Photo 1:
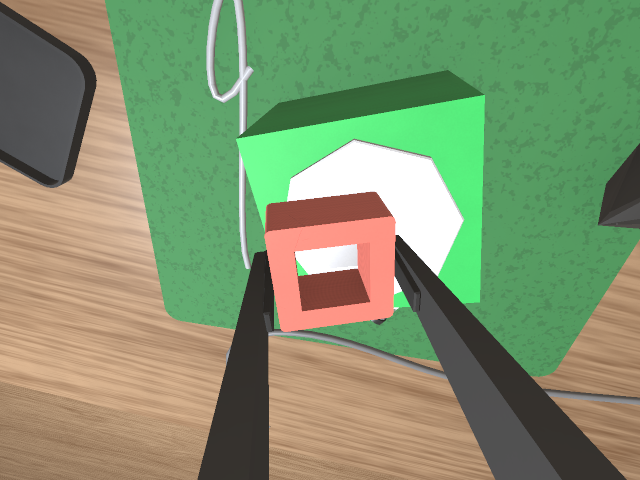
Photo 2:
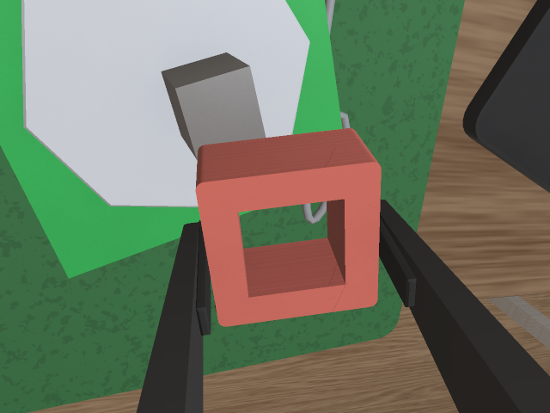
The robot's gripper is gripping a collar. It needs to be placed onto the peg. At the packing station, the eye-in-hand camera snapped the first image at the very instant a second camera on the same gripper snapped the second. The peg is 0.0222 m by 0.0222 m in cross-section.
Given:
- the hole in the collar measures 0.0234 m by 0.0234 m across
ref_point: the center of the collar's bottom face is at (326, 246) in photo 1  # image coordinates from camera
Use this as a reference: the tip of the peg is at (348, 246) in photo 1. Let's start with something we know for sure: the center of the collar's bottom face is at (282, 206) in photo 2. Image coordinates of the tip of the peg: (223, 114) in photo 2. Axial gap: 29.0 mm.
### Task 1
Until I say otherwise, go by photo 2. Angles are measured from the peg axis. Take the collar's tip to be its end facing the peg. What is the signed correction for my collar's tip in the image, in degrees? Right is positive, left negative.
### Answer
-14.0°
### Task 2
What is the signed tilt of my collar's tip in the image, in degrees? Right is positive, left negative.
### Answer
14.0°
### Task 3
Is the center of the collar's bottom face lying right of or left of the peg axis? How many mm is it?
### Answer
7.5 mm right
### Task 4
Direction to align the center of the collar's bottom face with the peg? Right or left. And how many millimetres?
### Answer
7.5 mm left
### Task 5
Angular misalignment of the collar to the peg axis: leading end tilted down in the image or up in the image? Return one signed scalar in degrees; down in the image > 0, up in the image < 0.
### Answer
-2.5
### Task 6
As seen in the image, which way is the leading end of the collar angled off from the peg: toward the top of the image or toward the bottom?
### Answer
top
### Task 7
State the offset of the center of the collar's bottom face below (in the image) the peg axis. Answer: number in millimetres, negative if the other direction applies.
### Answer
17.8
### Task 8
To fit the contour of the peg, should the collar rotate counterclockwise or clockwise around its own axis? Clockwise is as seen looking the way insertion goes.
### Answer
Counterclockwise
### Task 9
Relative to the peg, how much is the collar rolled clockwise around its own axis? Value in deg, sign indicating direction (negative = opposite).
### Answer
6.9
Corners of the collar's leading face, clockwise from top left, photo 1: (265, 203), (378, 190), (378, 282), (280, 295)
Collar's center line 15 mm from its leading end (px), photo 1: (331, 268)
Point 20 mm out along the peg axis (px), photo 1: (345, 272)
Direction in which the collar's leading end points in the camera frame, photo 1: [-0.11, -0.48, 0.87]
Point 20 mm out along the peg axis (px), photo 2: (243, 134)
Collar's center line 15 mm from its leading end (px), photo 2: (290, 236)
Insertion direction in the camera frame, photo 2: [-0.35, -0.41, 0.84]
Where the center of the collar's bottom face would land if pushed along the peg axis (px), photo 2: (248, 167)
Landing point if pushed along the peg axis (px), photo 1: (333, 211)
